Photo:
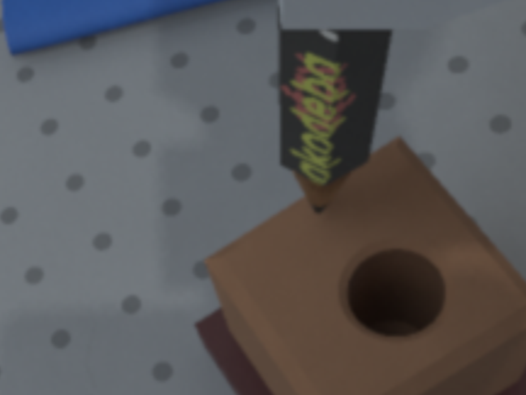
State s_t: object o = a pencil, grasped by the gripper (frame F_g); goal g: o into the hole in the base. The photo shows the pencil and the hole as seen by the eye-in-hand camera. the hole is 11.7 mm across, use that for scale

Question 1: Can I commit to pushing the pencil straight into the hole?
No. Swing the pencil's upper end 4° to the left and 4° away from the viewer, pivoting on its leading end. Shift the pencil 9 mm to the right and 11 mm toward the viewer. Then push it straight in.
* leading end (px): (318, 209)
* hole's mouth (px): (396, 289)
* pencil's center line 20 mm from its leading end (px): (324, 136)
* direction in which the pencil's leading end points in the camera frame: [0.18, 0.25, 0.95]
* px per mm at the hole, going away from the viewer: 7.6
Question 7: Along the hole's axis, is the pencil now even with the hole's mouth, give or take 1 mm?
yes
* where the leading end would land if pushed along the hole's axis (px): (318, 210)
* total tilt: 6°
